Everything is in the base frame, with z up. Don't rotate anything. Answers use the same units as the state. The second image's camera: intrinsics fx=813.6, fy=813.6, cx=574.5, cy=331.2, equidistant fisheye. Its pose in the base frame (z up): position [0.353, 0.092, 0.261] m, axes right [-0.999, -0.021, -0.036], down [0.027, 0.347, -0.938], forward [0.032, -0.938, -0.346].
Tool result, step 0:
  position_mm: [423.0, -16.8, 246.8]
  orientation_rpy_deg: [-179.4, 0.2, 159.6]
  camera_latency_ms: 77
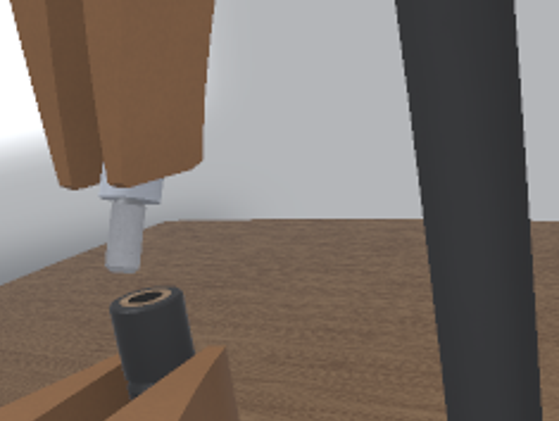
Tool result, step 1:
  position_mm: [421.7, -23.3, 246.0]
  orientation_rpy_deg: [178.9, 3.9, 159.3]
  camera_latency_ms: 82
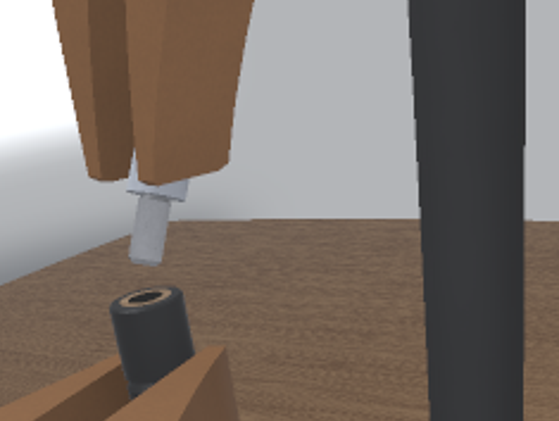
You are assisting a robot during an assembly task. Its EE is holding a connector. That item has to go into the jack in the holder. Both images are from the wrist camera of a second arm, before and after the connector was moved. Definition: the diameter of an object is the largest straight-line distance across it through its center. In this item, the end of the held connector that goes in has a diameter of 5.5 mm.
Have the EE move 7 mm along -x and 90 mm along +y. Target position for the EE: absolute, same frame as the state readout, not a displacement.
[414.7, 66.7, 246.0]

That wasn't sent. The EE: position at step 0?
[423.0, -16.8, 246.8]

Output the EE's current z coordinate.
246.0 mm
